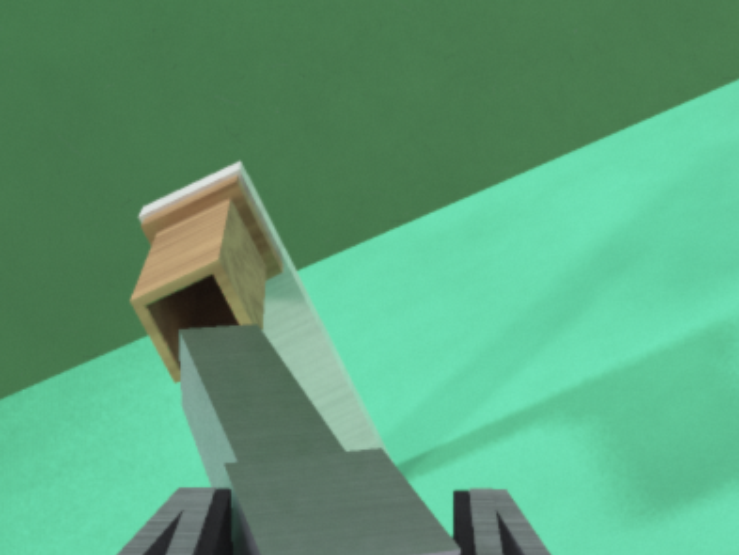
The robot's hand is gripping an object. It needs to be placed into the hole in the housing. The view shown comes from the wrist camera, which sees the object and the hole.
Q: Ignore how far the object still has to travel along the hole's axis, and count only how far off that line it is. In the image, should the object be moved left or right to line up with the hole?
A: Left
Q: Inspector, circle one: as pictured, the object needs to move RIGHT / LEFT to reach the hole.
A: Left
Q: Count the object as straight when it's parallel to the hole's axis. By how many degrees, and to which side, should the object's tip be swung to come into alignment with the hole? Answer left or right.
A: 9 degrees, right
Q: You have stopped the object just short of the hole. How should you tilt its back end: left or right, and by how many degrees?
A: Left, 9°
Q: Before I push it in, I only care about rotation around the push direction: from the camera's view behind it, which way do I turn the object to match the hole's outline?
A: Counterclockwise
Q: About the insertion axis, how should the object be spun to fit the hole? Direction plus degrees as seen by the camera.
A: CCW 25°
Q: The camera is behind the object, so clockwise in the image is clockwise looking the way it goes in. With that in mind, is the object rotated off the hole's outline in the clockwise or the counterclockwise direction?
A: It's rotated off in the clockwise direction.
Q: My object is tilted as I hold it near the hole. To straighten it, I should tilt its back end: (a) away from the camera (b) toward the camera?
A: a
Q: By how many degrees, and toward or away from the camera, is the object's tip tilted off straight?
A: 6 degrees, away from the camera.
